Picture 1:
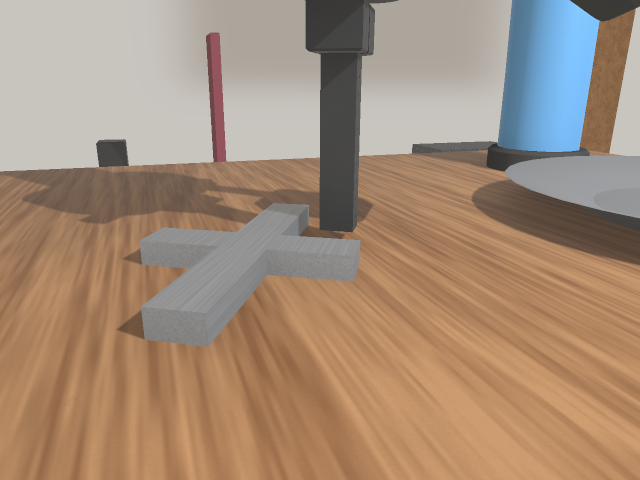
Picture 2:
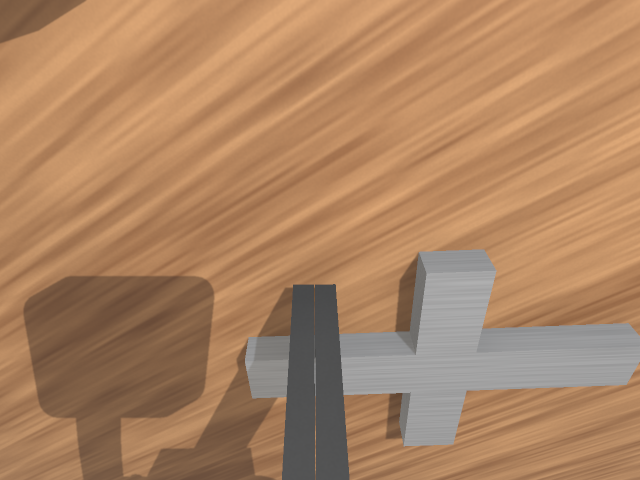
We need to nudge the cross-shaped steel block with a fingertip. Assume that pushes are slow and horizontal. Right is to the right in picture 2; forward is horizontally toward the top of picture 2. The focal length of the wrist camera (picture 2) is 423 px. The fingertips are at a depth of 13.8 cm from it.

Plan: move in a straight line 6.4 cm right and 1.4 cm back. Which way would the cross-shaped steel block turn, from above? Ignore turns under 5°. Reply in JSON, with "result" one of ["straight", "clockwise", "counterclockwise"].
{"result": "clockwise"}
